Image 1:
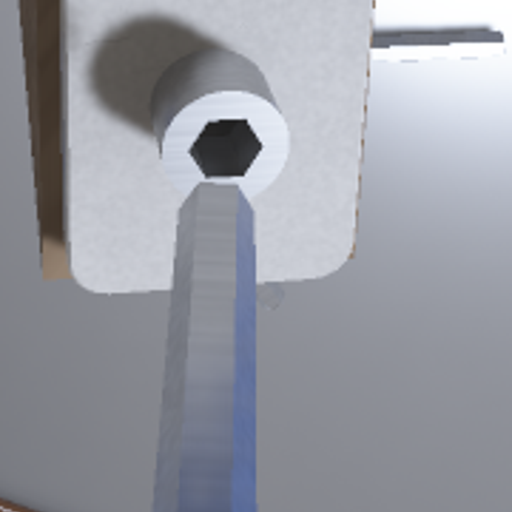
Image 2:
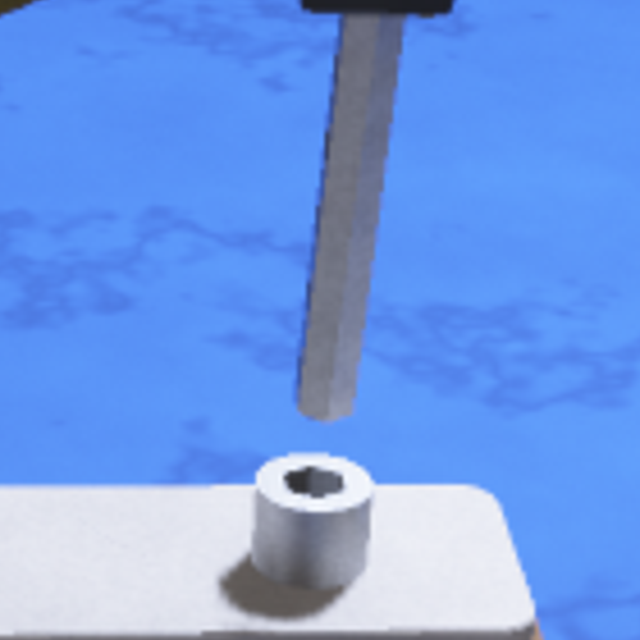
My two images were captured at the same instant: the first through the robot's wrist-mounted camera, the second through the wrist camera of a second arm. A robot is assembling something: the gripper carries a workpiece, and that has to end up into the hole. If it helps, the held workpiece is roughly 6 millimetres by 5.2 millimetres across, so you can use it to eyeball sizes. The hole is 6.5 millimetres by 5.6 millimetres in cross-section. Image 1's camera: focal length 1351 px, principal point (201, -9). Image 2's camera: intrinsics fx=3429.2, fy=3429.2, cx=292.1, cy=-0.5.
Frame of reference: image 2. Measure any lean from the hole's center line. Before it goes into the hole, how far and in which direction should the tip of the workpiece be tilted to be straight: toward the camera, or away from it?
10.7° toward the camera

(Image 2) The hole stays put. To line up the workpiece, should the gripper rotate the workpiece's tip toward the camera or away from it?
Rotate the tip 10.7° toward the camera.
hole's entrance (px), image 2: (314, 482)
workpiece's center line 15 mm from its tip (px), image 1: (211, 330)
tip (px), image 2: (323, 406)
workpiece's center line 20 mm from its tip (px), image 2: (345, 228)
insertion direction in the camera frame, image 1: [-0.16, -0.39, 0.91]
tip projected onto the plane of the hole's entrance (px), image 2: (317, 494)
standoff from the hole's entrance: 9.2 mm
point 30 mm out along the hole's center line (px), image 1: (306, 379)

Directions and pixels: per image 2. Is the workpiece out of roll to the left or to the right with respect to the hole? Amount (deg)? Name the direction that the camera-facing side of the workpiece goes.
left, 0.2 deg
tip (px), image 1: (216, 208)

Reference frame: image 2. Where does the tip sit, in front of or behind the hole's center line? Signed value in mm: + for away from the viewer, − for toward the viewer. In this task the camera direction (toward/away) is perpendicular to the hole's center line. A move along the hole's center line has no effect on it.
-2.3

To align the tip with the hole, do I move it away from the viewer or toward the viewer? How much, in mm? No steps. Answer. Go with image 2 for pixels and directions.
away, 2.3 mm
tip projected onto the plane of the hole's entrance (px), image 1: (198, 150)

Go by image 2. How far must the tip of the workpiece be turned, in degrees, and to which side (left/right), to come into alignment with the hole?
2.8 degrees, right

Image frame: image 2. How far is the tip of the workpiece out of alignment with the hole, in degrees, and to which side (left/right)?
2.8 degrees, left
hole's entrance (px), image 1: (225, 148)
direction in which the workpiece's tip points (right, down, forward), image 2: [-0.10, 0.85, 0.52]

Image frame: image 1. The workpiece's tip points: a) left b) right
b

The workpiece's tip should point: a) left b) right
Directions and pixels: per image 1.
a

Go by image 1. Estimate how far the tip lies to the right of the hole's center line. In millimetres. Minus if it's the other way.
-2.2

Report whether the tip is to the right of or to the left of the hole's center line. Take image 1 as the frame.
left
